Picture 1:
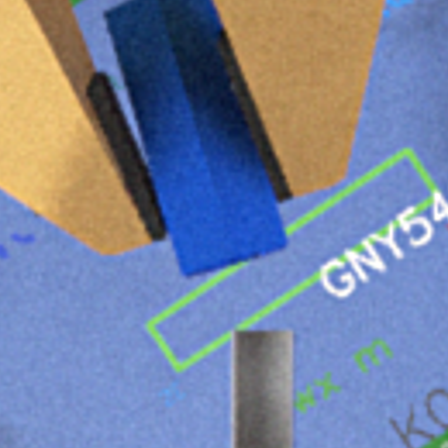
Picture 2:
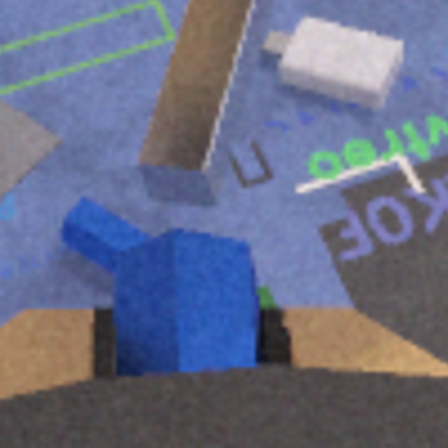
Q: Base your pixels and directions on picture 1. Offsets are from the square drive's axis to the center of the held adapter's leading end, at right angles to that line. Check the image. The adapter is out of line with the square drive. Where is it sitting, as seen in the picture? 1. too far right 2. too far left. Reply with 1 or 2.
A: 2

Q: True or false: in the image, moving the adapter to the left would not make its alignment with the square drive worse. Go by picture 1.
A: False

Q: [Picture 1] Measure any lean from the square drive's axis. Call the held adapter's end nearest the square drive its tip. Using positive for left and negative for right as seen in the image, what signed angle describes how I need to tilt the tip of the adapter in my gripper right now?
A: 17°

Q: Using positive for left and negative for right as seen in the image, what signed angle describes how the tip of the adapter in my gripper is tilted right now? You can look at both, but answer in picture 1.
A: -17°
